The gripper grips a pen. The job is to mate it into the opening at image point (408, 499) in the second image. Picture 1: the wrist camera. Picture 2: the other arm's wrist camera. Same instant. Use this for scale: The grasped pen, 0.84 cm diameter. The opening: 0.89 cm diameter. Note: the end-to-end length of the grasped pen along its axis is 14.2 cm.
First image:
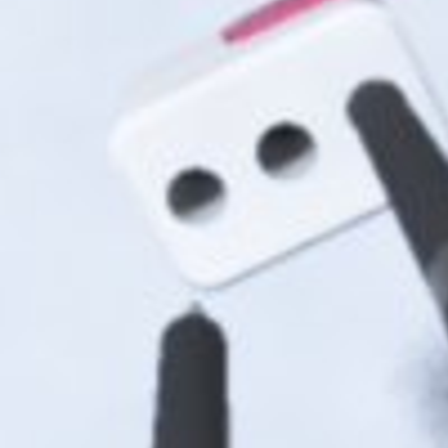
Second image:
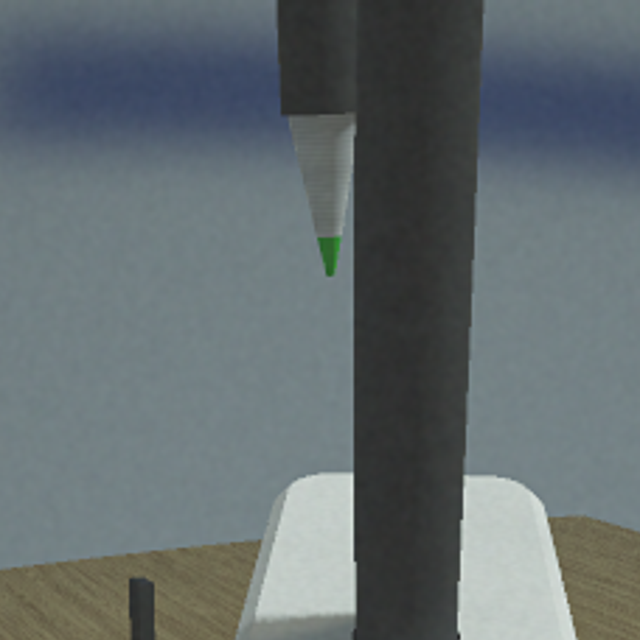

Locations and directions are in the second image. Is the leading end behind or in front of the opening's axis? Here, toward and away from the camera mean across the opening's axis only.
behind

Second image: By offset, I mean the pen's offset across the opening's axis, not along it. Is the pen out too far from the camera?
Yes

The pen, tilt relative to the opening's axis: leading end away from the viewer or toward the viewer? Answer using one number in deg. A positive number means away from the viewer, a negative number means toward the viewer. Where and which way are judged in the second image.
-1

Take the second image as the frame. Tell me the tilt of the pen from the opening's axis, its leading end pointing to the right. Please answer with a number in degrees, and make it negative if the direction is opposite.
2

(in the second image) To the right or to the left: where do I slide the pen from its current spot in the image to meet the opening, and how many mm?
To the right, 8.1 mm
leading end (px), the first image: (194, 303)
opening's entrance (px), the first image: (196, 196)
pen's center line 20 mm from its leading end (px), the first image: (193, 354)
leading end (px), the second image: (330, 275)
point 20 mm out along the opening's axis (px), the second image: (412, 314)
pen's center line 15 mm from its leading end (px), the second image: (324, 130)
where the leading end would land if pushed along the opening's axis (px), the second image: (332, 481)
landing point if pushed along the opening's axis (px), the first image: (195, 260)

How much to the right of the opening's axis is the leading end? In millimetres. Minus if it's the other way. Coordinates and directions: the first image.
-0.1
